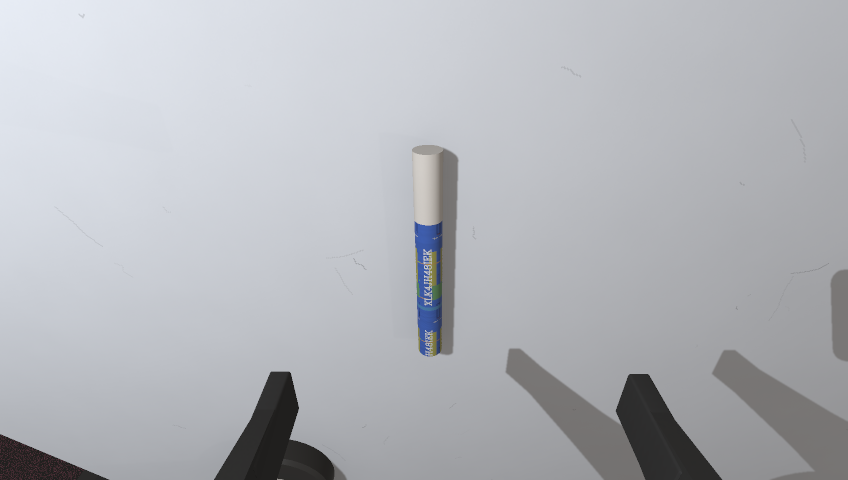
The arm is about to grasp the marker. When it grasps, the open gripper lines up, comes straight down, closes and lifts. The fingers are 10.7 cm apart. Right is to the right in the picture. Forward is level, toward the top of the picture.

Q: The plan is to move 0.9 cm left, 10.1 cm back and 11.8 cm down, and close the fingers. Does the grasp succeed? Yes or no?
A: Yes

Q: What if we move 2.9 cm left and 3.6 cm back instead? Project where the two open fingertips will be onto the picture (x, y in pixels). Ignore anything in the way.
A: (234, 455) and (520, 457)

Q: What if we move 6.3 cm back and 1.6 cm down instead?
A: (328, 457) and (572, 459)

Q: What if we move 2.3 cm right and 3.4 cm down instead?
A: (376, 320) and (645, 322)

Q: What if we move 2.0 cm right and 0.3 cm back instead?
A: (357, 397) and (679, 400)

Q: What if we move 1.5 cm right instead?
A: (341, 390) and (667, 393)

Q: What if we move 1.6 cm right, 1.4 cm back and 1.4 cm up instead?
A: (341, 454) and (679, 457)

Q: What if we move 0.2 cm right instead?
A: (302, 390) and (627, 392)

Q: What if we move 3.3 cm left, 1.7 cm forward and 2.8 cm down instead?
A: (220, 294) and (512, 296)
